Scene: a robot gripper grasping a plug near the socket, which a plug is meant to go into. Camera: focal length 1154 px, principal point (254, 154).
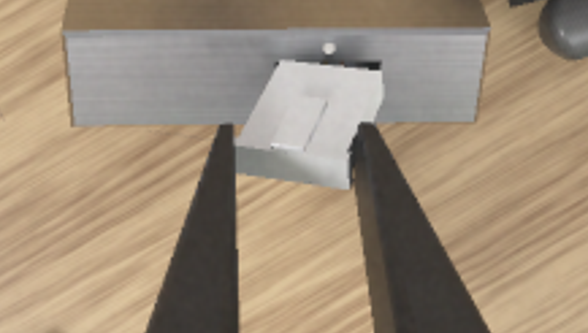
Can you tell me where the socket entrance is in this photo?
(327, 76)

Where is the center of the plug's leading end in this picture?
(332, 77)

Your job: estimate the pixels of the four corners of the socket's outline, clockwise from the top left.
(274, 61), (381, 61), (378, 90), (273, 91)

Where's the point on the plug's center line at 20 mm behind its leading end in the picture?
(297, 150)

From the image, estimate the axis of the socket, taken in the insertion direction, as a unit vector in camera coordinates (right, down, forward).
[-0.03, -0.59, 0.81]

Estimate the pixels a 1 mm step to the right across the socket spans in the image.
5.7

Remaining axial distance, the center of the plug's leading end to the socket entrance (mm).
3.4 mm

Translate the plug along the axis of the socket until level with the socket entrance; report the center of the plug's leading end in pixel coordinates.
(330, 66)

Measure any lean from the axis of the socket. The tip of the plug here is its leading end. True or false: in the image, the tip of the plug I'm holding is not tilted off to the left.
True

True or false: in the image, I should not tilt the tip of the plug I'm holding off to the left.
False

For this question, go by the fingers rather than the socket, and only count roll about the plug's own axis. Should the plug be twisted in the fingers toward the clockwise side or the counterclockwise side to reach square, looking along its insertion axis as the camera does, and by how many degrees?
the clockwise side, 7 degrees

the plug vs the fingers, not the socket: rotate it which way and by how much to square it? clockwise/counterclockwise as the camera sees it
clockwise, 7°

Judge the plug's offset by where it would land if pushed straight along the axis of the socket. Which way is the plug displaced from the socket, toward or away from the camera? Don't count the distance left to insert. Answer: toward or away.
toward

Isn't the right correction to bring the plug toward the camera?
No

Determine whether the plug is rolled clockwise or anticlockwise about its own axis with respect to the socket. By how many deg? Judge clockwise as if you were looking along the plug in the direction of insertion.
Anticlockwise, 6 degrees

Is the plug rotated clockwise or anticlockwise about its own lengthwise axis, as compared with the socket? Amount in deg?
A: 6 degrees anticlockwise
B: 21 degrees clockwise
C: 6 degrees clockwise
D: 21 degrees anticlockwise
A

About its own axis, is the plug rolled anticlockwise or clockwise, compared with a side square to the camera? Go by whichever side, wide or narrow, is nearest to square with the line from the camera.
Anticlockwise

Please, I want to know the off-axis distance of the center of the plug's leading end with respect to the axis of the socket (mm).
2.0 mm

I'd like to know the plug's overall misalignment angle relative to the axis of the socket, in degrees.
22 degrees
